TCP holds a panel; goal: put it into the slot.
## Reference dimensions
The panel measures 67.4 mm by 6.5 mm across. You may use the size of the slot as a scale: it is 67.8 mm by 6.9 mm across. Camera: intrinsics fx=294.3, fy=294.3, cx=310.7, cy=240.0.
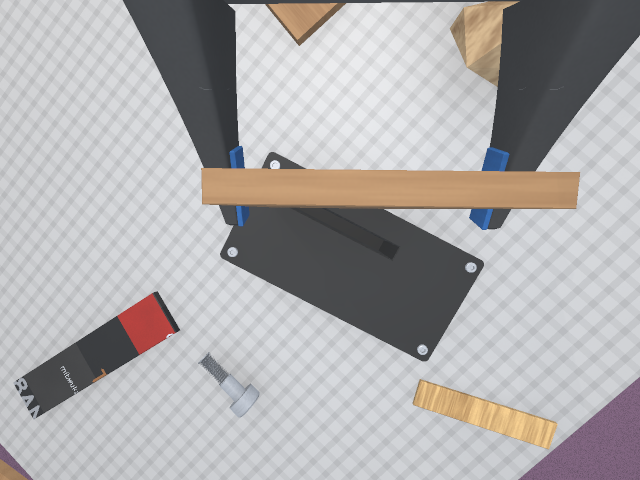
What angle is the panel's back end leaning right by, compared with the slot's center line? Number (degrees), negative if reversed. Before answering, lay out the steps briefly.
Leading end at (343, 201)
50 mm back along its center line: (358, 197)
If it were straight, that would be at (355, 195)
The difference has a component of 2.8 px right
At about 3.29 px/mm, that's 2.8 / 3.29 = 0.9 mm
Its back end leans asin(0.9 / 50) = 1° that way, so its leading end points left
=> 1
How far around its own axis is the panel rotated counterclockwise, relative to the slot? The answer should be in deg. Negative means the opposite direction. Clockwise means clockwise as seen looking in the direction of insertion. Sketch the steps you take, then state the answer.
Across its leading end, its midline runs from (343, 208) to (343, 194)
Matched to the slot, that would run from (340, 207) to (346, 195)
So it's rolled about 27° counterclockwise
=> 27
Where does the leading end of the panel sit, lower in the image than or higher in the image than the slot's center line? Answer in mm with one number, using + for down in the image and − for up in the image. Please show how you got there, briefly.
Leading end at (343, 201), slot at (333, 221)
Gap along the axis ≈ 0.7 mm
Pushed straight in, it lands at (343, 201)
Its miss has a component of 19.9 px up in the image
Scale that way ≈ 2.1 px/mm
Offset = 19.9 / 2.1 = 9.5 mm
=> -9.5
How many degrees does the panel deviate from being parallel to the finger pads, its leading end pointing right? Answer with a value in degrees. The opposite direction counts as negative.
-1
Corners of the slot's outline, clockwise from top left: (274, 182), (399, 247), (392, 259), (267, 195)
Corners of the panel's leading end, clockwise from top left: (272, 193), (415, 195), (414, 209), (272, 207)
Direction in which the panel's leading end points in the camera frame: [0.02, -0.11, 0.99]
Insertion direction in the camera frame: [0.03, -0.10, 0.99]
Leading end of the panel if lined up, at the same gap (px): (333, 221)
